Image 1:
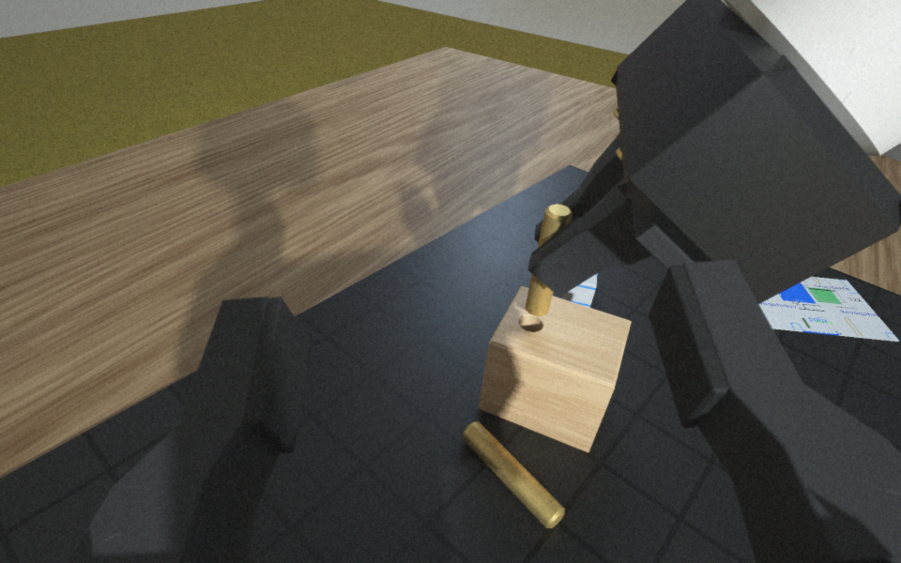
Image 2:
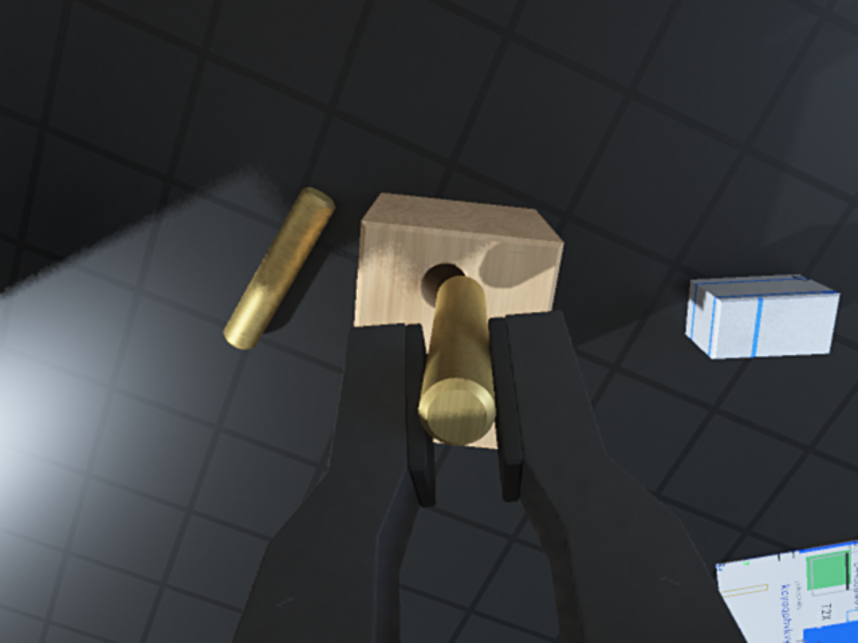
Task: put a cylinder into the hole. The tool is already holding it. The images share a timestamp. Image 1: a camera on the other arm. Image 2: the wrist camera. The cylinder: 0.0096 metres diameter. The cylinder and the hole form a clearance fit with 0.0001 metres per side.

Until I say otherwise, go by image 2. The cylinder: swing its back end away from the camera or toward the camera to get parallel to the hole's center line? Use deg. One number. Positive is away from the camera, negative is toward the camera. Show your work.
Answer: If it were straight, the cylinder would be seen about 18° from end-on
It's seen about 18° from end-on
Its back end leans 18 - 18 = 0°
So: 0
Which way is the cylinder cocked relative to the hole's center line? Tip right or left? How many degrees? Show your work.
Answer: Tip at (461, 297)
30 mm back along its center line: (459, 357)
If it were straight, that would be at (466, 357)
The difference has a component of 7.5 px left
At about 6.56 px/mm, that's 7.5 / 6.56 = 1.1 mm
Its back end leans asin(1.1 / 30) = 2° that way, so its tip points right
So: Right, 2°
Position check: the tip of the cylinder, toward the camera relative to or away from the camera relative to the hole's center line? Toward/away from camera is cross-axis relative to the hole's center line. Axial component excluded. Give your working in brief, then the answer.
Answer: Image 2: tip at (461, 297), hole at (444, 286)
Image 1: tip at (536, 310), hole at (531, 323)
Let g be the gap along the axis, d the offset away from image 2's camera, and s the offset to the right in image 2
s ≈ 3.2 mm
In image 2 it looks 2.2 mm out along the axis: 0.29 g + 0.96 d - 0.04 s = 2.2
In image 1 it looks 5.7 mm out along the axis: 0.75 g + 0.66 s = 5.7
Solving: g = 4.8 mm, d = 1.0 mm
So: Away
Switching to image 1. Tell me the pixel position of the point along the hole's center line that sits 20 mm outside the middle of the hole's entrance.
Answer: (539, 285)
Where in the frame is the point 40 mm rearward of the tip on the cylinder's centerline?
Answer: (555, 229)
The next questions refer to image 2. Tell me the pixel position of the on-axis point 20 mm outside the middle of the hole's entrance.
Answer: (445, 319)
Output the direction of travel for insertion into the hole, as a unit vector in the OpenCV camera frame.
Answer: [0.02, -0.34, 0.94]
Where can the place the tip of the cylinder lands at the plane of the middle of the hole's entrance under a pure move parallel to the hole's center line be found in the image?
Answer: (460, 290)
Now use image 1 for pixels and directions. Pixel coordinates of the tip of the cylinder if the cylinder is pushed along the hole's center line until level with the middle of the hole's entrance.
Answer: (534, 318)
